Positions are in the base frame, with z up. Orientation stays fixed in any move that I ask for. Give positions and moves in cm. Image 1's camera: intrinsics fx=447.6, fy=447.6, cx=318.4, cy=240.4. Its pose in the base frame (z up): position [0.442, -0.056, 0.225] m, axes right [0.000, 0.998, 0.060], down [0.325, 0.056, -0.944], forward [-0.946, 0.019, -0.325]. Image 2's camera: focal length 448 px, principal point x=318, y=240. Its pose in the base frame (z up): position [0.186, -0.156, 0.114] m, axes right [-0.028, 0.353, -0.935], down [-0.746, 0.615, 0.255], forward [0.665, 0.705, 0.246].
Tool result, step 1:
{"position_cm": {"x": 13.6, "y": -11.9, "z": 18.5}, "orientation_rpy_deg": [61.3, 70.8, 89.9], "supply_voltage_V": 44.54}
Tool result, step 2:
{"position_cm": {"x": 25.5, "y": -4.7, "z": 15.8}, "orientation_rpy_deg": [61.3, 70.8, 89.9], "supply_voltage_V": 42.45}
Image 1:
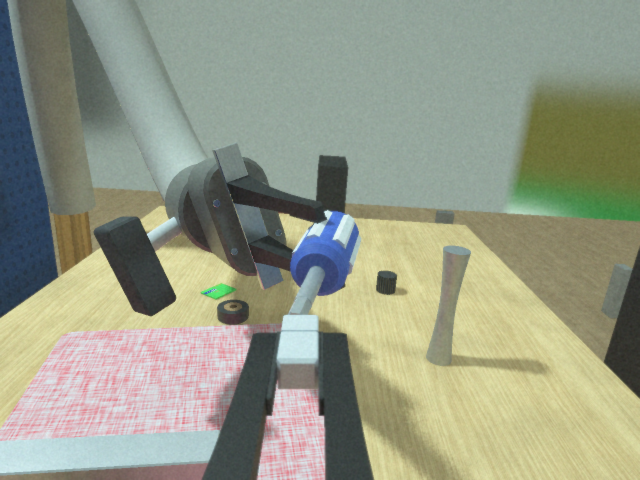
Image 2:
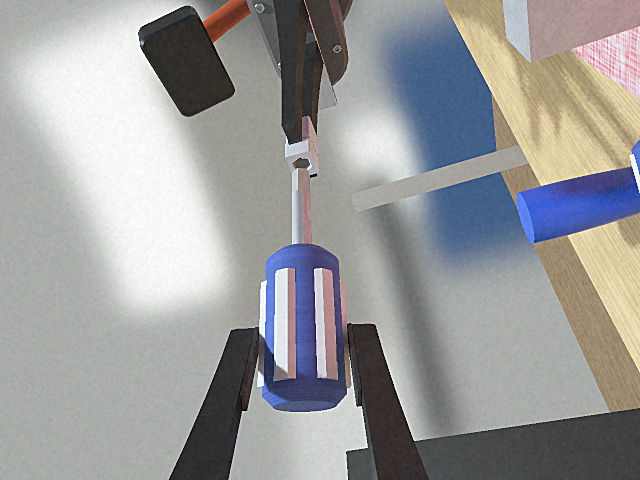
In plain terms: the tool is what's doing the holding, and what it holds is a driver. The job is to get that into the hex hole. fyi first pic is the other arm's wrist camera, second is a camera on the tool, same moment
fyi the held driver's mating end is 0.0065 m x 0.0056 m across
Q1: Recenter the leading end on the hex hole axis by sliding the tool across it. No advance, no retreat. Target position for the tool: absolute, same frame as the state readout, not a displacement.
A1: {"x": 25.5, "y": -4.5, "z": 15.8}
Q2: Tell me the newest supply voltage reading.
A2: 42.45 V
